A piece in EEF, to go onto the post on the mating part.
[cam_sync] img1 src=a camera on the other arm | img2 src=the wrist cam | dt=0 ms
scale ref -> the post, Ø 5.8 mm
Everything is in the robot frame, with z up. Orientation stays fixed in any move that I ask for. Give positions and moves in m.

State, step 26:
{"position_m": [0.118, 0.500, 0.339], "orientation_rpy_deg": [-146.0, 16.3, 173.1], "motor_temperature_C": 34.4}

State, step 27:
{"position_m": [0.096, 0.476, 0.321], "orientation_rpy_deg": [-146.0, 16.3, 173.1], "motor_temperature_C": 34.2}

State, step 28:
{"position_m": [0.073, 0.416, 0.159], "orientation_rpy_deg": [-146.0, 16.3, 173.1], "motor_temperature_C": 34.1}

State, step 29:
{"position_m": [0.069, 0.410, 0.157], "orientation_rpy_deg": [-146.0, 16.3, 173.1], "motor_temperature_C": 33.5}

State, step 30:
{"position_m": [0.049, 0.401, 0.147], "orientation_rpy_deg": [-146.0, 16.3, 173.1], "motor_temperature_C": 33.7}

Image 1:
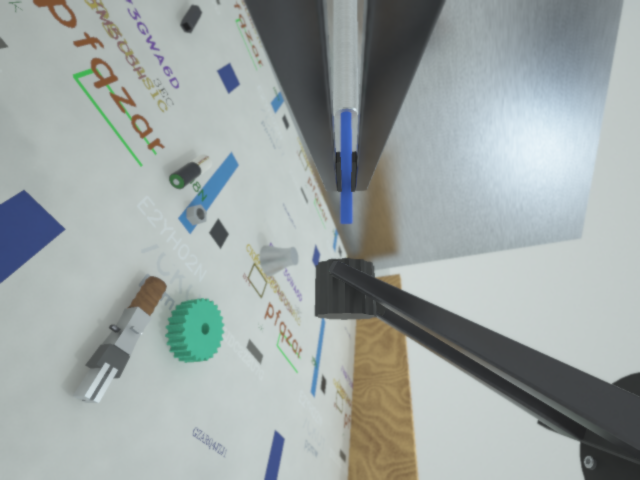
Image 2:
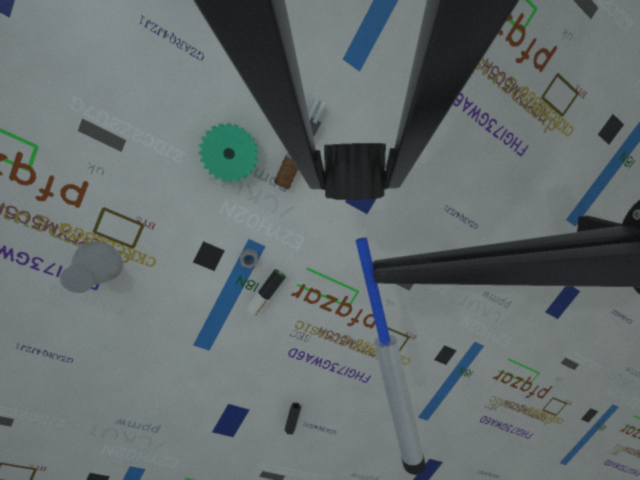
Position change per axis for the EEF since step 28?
[-0.024, -0.015, -0.012]
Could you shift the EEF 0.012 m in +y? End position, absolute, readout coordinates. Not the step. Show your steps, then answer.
Now at [0.049, 0.401, 0.147]
Move by [0.000, 0.012, 0.000]
x: 0.049 + 0.000 = 0.049
y: 0.401 + 0.012 = 0.413
z: 0.147 + 0.000 = 0.147
So: [0.049, 0.413, 0.147]
